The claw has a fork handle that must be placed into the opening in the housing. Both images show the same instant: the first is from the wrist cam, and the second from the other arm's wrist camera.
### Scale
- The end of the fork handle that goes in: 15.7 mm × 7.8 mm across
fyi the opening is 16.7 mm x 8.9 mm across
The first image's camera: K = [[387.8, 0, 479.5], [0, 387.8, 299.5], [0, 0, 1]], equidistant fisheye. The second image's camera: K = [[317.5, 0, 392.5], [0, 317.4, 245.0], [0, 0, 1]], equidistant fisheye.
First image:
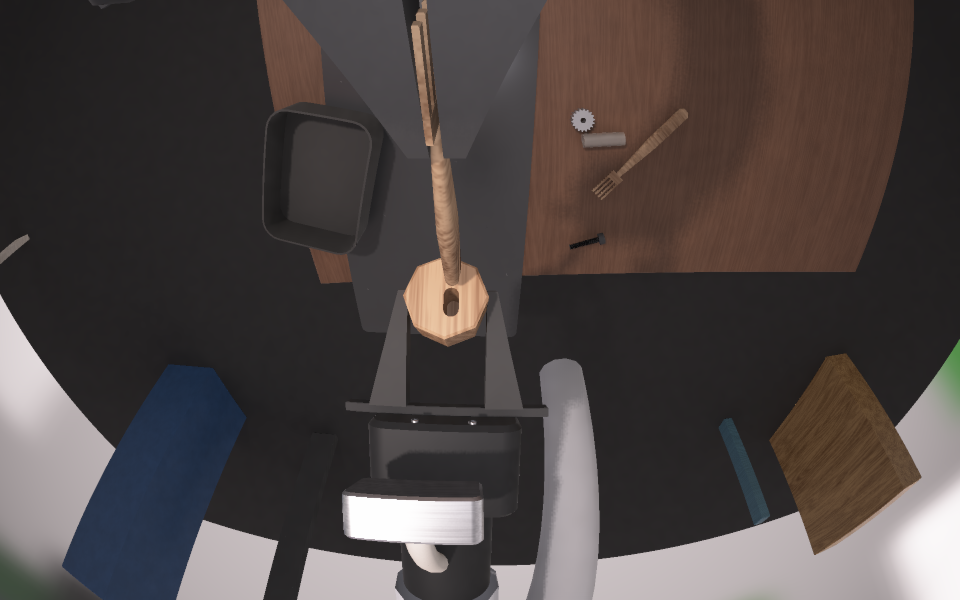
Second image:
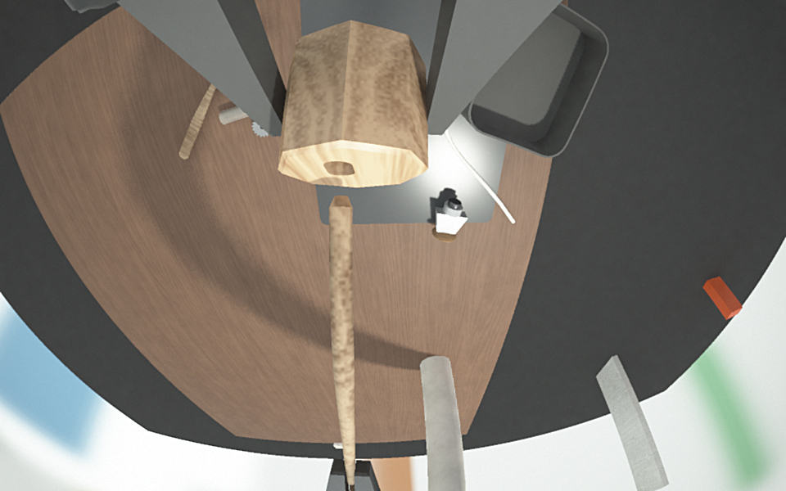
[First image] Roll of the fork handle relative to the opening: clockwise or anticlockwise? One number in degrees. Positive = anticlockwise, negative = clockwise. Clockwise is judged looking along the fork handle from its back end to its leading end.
-6
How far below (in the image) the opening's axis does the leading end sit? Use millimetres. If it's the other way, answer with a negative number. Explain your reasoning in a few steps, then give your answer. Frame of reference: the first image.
Leading end at (453, 275), opening at (451, 302)
Gap along the axis ≈ 6.3 mm
Pushed straight in, it lands at (453, 278)
Its miss has a component of 23.9 px toward the top of the picture
Scale that way ≈ 1.71 px/mm
Offset = 23.9 / 1.71 = 14.0 mm
Final answer: -14.0
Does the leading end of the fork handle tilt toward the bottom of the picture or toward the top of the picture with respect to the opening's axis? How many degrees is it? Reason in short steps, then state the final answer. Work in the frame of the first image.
Leading end at (453, 275)
50 mm back along its center line: (448, 234)
If it were straight, that would be at (449, 242)
The difference has a component of 8.1 px toward the top of the picture
At about 2.13 px/mm, that's 8.1 / 2.13 = 3.8 mm
Its back end leans asin(3.8 / 50) = 4° that way, so its leading end points toward the bottom of the picture
Final answer: 4° down
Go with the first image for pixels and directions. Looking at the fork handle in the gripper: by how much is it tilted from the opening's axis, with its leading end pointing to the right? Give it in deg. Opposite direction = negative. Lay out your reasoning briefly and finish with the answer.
Leading end at (453, 275)
50 mm back along its center line: (448, 234)
If it were straight, that would be at (449, 242)
The difference has a component of 0.7 px to the left
At about 2.29 px/mm, that's 0.7 / 2.29 = 0.3 mm
Its back end leans asin(0.3 / 50) = 0° that way
Final answer: 0
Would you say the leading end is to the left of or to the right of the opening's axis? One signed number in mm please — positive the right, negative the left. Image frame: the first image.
1.4
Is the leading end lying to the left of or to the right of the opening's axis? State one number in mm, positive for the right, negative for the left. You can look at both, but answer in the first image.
1.4
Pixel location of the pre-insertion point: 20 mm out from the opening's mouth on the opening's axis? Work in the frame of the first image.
(449, 293)
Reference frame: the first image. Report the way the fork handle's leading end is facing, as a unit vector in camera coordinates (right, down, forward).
[-0.02, 0.29, 0.96]
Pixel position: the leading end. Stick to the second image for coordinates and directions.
(341, 197)
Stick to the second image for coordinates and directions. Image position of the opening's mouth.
(339, 169)
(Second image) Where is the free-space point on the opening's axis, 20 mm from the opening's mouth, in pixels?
(337, 233)
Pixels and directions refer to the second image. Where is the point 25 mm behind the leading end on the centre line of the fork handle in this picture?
(341, 268)
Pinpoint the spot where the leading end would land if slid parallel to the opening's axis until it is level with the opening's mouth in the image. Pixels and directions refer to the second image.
(341, 179)
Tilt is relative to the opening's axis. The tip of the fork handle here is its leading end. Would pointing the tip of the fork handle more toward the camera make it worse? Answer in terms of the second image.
Yes
